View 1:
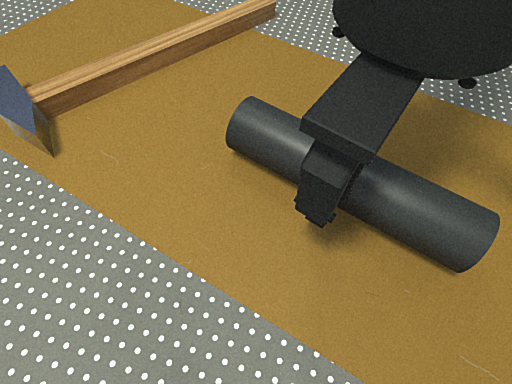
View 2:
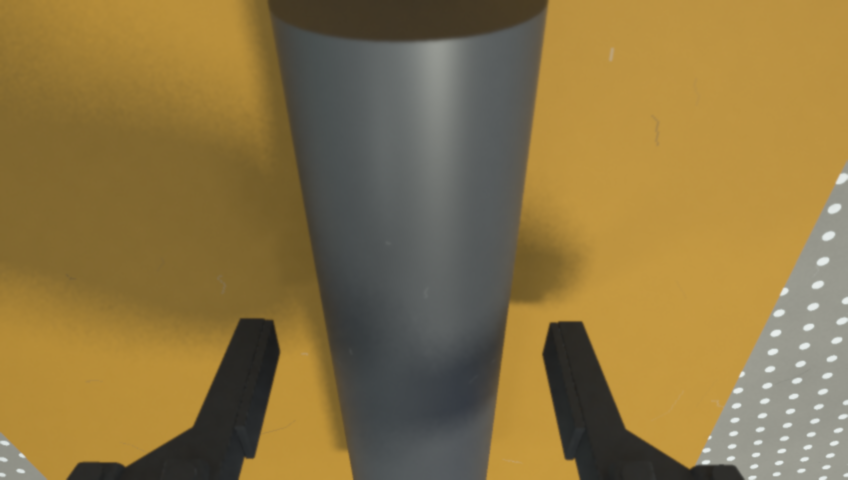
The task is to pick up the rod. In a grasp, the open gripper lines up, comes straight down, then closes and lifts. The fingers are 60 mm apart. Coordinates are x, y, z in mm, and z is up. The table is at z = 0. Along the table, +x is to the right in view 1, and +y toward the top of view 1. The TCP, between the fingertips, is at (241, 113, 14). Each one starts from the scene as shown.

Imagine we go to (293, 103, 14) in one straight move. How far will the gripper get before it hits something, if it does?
About 27 mm

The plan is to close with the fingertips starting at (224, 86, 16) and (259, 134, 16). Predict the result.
It's held firmly, and lifts cleanly.

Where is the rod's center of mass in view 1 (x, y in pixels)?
(345, 176)

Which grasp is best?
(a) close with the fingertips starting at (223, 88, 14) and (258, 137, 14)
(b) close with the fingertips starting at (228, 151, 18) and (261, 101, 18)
(a)

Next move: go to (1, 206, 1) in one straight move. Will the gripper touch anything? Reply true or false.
true

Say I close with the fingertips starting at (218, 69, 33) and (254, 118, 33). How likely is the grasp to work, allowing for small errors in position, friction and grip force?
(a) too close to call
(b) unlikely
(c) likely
b
